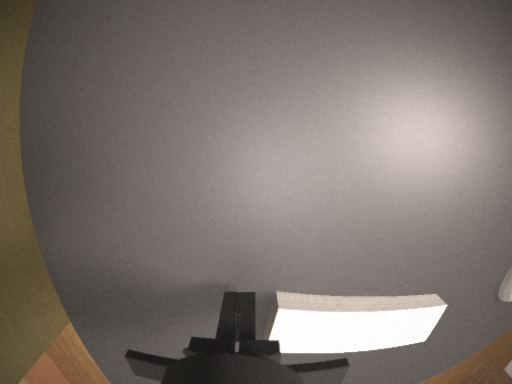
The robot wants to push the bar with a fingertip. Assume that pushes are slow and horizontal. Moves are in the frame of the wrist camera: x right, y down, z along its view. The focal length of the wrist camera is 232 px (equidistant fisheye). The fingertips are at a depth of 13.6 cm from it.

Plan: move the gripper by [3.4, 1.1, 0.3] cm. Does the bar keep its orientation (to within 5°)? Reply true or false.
true
